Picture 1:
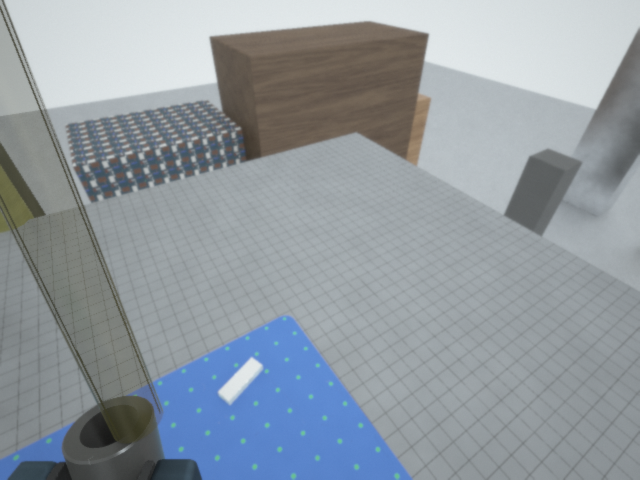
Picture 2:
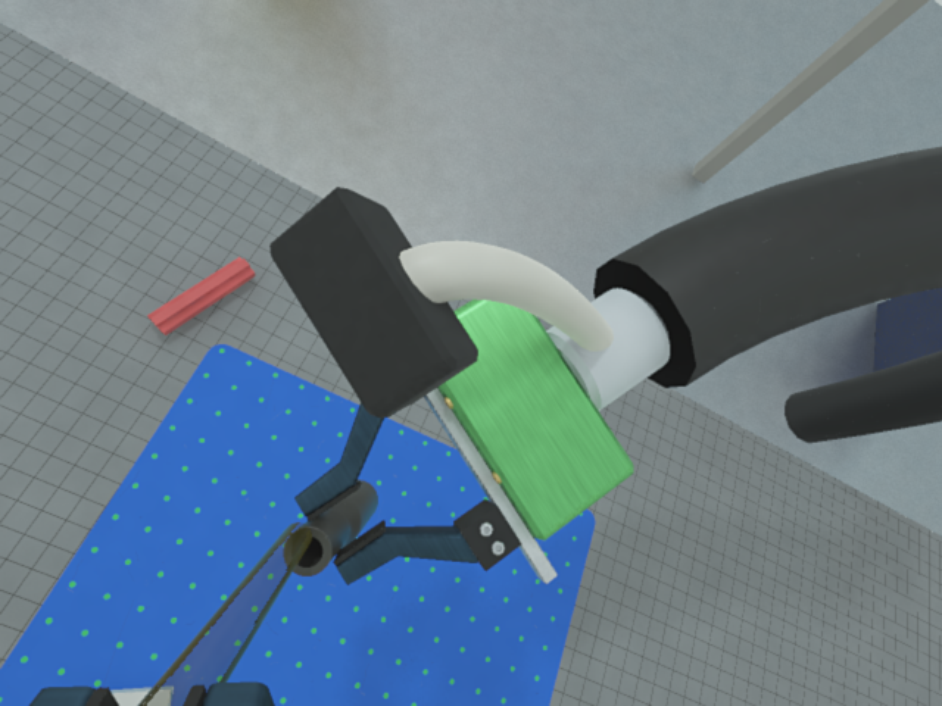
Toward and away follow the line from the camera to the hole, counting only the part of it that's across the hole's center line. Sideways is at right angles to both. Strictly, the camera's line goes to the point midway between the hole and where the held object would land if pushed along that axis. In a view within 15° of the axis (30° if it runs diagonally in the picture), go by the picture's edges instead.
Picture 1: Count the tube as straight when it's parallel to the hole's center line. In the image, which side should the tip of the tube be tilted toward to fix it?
Left
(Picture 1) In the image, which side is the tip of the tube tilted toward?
Right
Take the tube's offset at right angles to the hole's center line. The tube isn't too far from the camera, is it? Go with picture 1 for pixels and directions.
No, it isn't.
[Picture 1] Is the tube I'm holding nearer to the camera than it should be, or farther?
It's nearer than it should be.
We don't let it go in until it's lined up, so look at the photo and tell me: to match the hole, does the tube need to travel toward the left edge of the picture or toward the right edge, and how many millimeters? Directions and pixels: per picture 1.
Toward the left edge, 5 mm
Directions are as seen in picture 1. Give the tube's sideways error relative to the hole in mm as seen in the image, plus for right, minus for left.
+5 mm
